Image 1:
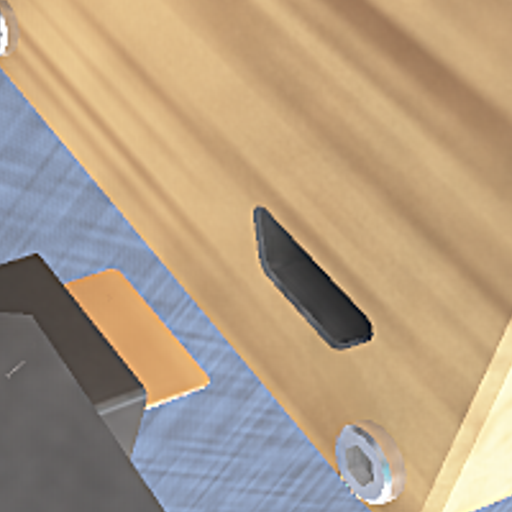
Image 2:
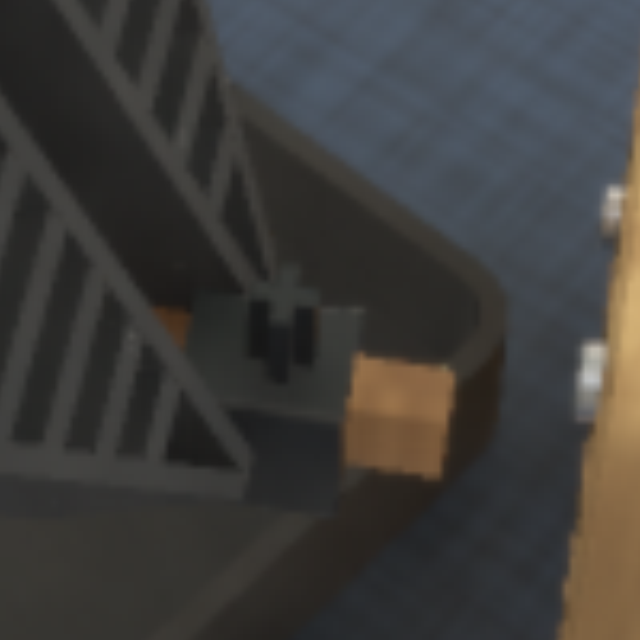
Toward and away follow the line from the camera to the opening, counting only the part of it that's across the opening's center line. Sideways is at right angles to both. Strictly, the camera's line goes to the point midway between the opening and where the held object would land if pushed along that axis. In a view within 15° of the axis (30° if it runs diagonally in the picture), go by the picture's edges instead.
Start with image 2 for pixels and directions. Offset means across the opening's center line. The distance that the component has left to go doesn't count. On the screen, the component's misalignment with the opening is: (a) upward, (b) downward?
(b) downward
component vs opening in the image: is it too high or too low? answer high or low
low
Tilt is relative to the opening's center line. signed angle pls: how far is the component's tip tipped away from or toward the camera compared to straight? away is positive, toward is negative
+2°
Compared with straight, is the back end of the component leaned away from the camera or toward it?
Toward the camera
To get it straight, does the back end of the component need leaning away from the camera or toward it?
Away from the camera
